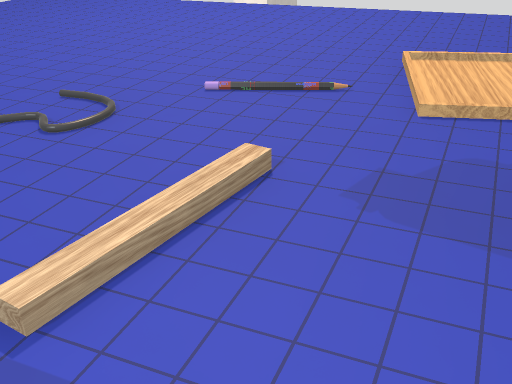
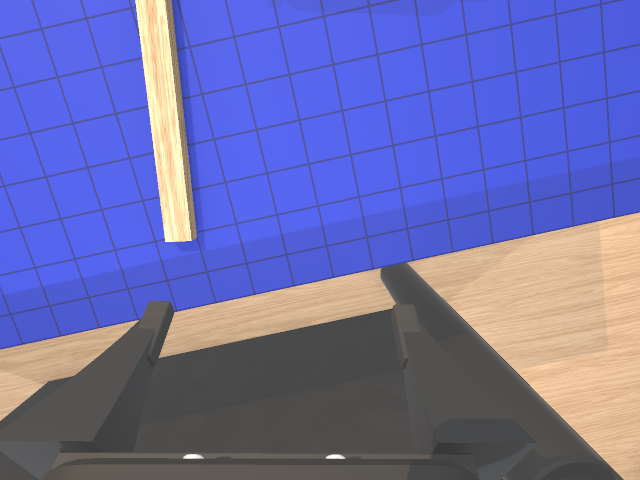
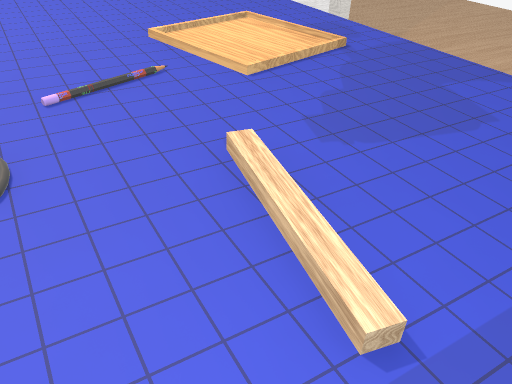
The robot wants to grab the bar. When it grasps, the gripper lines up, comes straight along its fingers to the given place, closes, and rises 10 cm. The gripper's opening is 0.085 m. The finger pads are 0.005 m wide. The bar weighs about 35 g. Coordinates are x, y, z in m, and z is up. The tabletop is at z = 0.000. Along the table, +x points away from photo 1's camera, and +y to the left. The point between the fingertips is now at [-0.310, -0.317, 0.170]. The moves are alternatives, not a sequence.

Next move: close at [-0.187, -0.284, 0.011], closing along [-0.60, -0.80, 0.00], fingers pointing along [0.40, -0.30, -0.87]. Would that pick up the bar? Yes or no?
Yes

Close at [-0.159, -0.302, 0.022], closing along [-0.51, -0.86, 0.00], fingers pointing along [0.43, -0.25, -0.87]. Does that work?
No

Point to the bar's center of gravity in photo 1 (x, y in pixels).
[162, 215]

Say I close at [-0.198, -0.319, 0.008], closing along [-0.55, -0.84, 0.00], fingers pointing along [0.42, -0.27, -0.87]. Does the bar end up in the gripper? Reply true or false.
false

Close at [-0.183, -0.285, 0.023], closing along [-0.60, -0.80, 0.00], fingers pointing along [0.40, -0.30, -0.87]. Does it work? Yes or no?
No

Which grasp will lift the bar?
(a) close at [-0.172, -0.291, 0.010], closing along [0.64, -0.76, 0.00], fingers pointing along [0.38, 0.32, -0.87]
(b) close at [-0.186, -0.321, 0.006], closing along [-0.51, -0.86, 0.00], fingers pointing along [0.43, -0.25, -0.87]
(b)
